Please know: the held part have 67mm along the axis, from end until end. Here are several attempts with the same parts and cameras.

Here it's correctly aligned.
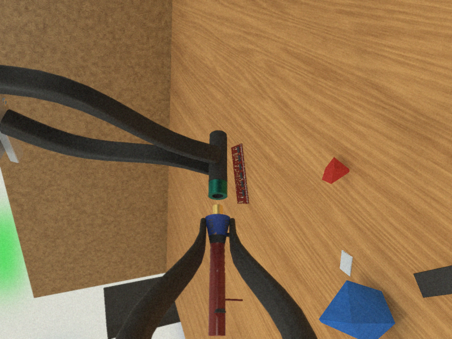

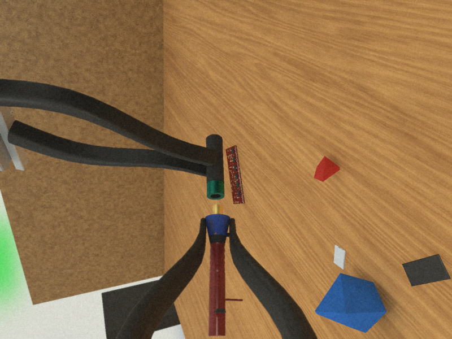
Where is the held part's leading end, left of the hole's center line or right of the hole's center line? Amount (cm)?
Right, 0.10 cm

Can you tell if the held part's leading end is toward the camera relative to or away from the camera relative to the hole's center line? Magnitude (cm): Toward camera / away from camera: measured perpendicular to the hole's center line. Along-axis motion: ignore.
Toward, 1.22 cm

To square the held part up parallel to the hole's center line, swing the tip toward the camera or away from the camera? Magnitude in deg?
0°

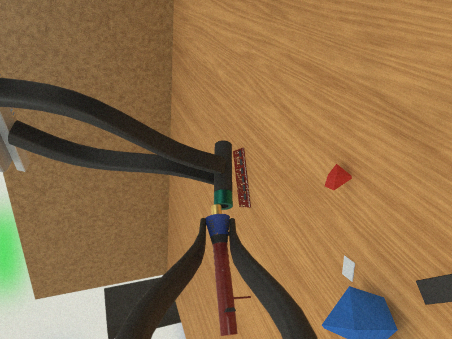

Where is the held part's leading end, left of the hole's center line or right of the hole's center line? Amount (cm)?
Left, 0.41 cm

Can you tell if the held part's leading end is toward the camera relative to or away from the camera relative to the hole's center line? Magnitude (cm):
Toward, 0.50 cm

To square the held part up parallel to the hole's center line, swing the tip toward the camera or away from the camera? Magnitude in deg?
0°

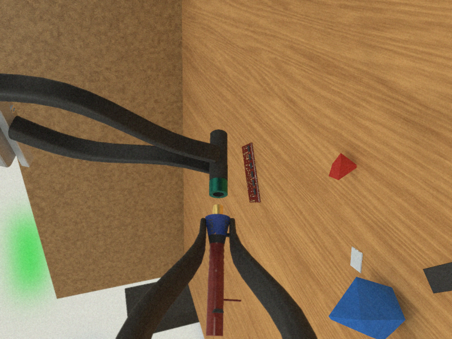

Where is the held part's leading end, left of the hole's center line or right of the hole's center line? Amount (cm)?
Left, 0.01 cm

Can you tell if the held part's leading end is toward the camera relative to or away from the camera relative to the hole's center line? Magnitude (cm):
Toward, 0.22 cm

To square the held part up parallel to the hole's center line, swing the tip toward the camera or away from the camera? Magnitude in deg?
0°
